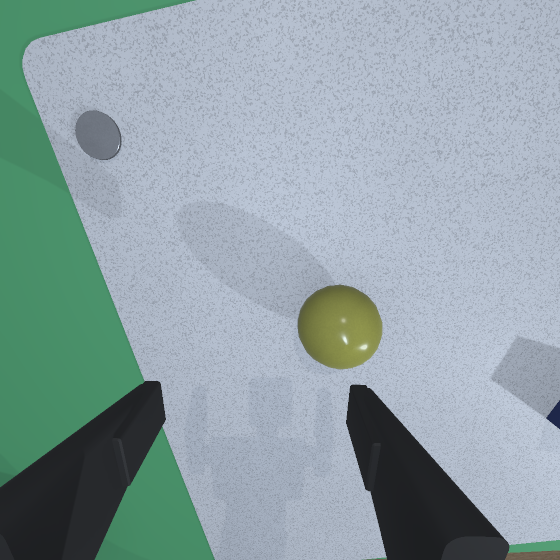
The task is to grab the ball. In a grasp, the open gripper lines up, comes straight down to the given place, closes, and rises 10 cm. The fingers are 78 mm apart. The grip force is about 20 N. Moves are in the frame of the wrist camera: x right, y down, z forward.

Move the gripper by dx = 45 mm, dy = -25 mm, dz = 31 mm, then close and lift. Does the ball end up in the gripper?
Yes.

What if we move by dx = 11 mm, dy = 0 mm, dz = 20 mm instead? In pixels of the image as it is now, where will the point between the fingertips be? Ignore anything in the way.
(281, 382)

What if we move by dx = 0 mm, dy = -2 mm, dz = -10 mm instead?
(253, 409)
